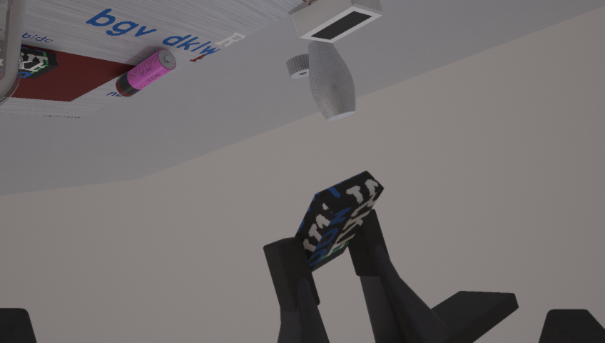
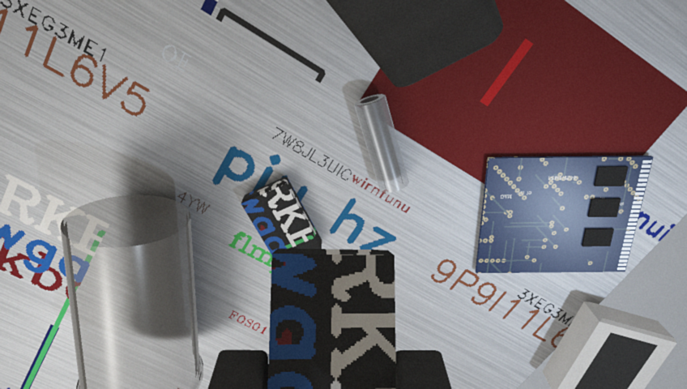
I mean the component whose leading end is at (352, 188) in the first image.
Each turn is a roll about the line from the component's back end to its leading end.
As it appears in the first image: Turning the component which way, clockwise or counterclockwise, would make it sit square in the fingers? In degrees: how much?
Clockwise, 7°

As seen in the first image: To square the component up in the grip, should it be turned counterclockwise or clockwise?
Clockwise
